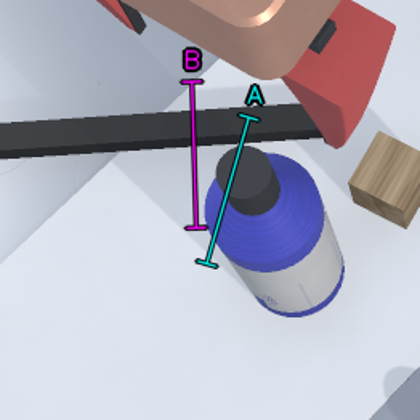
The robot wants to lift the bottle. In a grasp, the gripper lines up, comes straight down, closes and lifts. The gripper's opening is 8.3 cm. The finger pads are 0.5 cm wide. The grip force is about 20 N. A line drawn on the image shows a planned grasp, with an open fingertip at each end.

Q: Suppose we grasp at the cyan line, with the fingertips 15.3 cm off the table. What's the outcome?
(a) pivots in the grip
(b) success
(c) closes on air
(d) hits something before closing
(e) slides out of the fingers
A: e
